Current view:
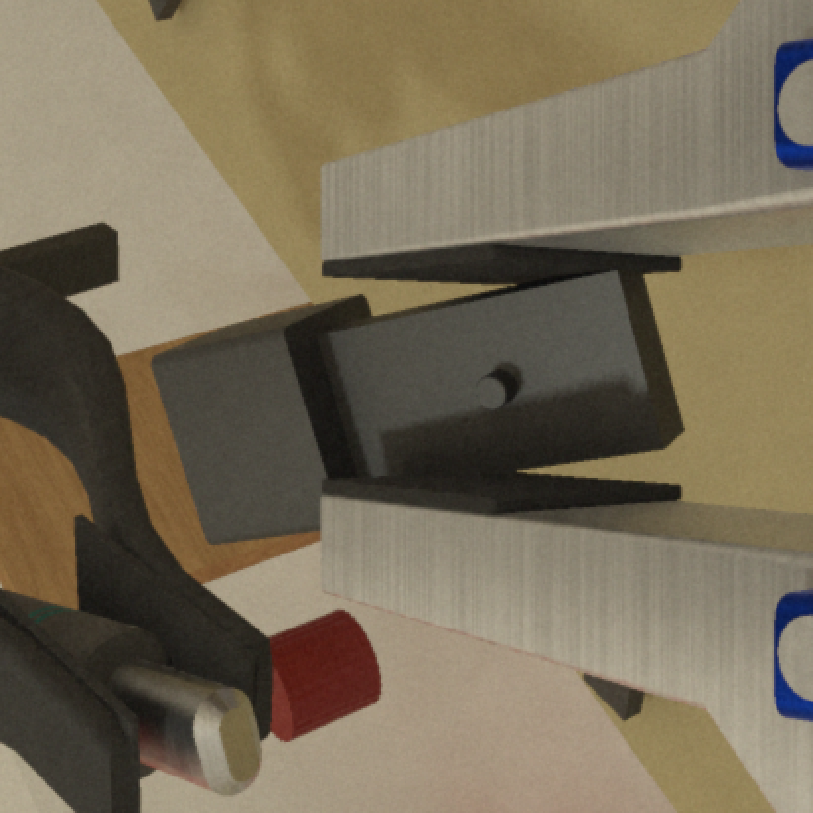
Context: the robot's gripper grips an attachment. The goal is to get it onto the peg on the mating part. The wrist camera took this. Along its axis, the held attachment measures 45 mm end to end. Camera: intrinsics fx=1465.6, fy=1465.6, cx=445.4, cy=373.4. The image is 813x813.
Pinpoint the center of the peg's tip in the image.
[239, 745]
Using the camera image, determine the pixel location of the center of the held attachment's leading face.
[221, 431]
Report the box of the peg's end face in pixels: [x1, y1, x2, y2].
[220, 709, 257, 781]
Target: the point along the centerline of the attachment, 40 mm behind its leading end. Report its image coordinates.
[598, 362]
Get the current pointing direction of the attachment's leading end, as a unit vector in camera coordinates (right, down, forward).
[-0.84, 0.16, 0.51]
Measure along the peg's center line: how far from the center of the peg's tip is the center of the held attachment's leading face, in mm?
9.3 mm
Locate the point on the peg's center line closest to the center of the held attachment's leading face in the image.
[292, 764]
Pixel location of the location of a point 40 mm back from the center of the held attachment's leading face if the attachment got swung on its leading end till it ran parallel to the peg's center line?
[524, 458]
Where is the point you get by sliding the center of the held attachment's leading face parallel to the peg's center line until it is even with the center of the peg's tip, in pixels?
[169, 426]
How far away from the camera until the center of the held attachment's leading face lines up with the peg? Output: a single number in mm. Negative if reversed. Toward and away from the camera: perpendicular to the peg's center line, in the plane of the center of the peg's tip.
+18.1
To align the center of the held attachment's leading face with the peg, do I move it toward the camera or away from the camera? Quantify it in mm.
away, 18.1 mm
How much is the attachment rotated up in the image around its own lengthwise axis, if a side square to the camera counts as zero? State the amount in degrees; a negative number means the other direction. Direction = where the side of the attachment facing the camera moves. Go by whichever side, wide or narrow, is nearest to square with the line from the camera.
-11
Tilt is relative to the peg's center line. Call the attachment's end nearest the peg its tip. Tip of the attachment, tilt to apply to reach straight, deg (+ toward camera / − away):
-12°
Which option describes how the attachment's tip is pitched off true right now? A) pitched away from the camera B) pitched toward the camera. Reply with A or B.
B
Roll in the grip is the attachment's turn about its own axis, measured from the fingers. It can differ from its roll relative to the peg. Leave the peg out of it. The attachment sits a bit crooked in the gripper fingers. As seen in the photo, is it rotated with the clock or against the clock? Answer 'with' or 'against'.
against
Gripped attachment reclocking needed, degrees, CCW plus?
-16°
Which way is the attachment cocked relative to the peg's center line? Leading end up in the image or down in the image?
down
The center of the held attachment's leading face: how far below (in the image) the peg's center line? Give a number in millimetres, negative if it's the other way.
-29.6
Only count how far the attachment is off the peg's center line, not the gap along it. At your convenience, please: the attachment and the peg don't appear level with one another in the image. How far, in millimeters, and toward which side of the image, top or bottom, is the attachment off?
Toward the top, 29.6 mm
